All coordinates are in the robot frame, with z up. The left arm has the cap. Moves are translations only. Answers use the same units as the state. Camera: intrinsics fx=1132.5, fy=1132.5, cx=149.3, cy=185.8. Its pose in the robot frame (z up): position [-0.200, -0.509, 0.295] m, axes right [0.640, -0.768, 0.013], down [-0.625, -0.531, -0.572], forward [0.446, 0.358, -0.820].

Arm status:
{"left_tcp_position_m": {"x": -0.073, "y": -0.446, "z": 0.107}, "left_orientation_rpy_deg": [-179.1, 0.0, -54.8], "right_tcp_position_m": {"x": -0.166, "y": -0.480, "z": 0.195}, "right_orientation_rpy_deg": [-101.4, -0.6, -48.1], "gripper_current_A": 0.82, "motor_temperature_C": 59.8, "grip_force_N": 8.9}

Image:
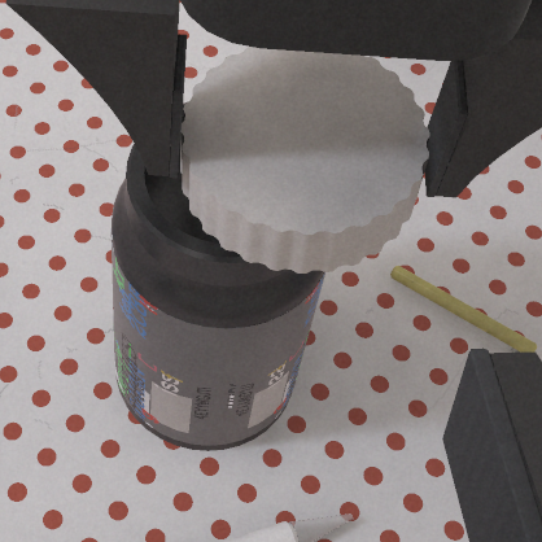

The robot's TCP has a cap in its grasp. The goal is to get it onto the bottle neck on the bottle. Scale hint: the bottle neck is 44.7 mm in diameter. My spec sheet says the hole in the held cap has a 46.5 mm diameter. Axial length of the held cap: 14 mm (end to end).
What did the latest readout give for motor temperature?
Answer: 59.8 C

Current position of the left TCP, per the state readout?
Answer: {"x": -0.073, "y": -0.446, "z": 0.107}
